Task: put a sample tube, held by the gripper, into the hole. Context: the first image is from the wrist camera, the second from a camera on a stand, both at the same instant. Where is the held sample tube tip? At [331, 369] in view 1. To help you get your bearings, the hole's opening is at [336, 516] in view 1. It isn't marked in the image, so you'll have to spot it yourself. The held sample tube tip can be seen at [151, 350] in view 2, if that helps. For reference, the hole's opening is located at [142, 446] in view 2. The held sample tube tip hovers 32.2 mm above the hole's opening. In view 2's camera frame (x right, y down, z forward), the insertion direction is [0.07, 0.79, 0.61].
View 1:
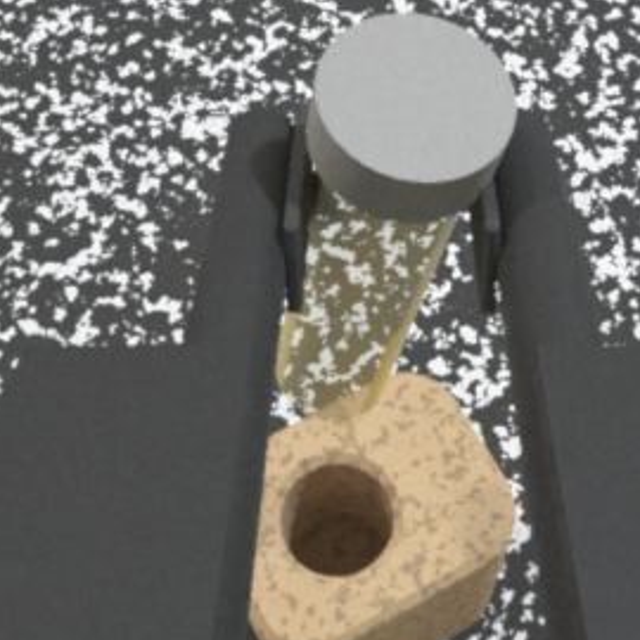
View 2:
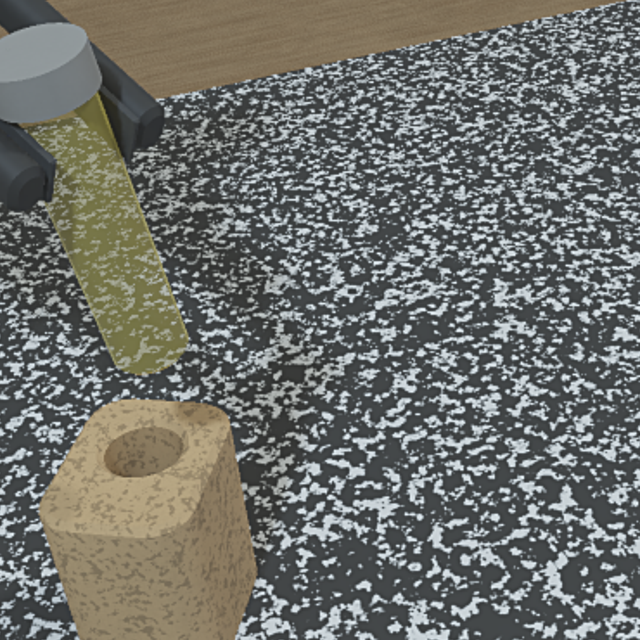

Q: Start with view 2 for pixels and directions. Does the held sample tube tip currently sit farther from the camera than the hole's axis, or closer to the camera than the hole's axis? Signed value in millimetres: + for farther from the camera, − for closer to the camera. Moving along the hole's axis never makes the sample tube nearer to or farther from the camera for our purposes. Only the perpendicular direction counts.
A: -10
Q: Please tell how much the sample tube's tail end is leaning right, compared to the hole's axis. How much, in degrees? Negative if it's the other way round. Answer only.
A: -7.4
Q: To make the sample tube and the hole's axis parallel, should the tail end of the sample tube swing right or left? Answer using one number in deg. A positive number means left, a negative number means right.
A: -7.4
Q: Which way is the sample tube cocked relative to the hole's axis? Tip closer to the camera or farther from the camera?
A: farther
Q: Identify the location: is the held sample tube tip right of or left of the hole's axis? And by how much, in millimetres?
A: 7 mm right
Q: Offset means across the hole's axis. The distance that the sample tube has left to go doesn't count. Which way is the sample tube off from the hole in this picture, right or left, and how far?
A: Right, 7 mm
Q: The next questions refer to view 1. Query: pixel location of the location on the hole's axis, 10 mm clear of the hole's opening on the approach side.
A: [334, 498]
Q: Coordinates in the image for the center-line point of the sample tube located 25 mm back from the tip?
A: [354, 294]
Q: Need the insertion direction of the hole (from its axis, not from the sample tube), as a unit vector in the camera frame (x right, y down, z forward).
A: [0.00, 0.52, 0.86]
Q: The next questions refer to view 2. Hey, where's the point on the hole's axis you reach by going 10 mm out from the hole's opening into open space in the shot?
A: [134, 412]
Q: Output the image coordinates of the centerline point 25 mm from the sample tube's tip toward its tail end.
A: [113, 256]
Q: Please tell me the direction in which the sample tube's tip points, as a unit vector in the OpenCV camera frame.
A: [0.17, 0.71, 0.69]
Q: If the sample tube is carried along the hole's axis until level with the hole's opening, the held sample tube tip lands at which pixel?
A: [177, 466]
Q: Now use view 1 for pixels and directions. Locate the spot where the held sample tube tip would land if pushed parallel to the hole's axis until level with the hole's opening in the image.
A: [337, 444]
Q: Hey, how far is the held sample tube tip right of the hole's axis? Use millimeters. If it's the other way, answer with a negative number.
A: 1
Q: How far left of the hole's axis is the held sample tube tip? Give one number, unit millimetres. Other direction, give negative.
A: -1
